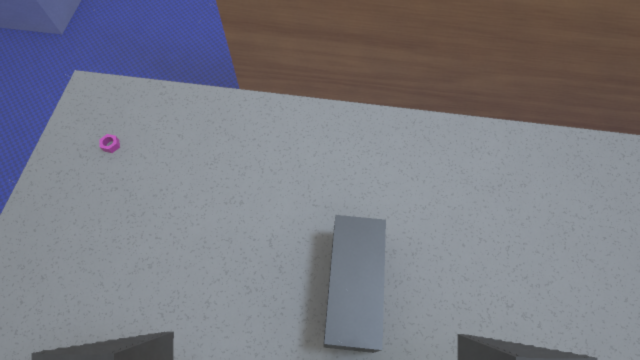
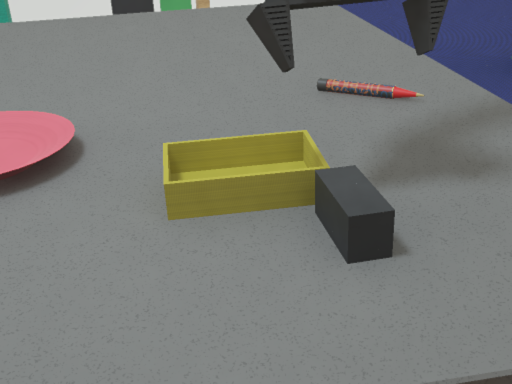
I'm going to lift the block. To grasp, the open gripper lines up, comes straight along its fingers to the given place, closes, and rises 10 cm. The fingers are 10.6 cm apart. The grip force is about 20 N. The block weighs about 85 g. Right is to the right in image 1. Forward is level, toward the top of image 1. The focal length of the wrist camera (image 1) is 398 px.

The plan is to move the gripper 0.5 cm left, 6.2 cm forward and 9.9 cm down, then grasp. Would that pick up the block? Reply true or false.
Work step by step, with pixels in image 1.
Open fingertips: (229, 258) and (388, 259)
Their height above the table: 1.7 cm
Way in: clear.
The fingers overlap it by 2.6 cm from their tips.
Width at the pads: 3.2 cm
Once gripped, the pads press on it head-on.
Weight: about 85 g
Center of mass: (354, 283)
The pads can hold that.
Answer: true

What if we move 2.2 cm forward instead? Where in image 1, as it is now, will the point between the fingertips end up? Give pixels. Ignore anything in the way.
(315, 297)

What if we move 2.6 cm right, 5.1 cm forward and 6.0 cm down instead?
(361, 261)

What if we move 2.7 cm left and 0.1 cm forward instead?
(244, 352)
